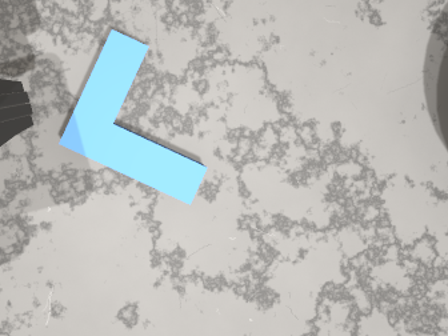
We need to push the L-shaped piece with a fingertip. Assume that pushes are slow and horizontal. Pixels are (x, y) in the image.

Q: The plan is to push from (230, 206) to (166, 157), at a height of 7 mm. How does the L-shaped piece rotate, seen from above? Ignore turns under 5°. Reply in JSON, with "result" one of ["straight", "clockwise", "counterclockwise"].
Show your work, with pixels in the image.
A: In the image, it goes mostly left.
The center of mass is at (125, 125).
The push's line passes through the center of mass.
Pushing left, through the center of mass, slides it with almost no turn.
Answer: {"result": "straight"}
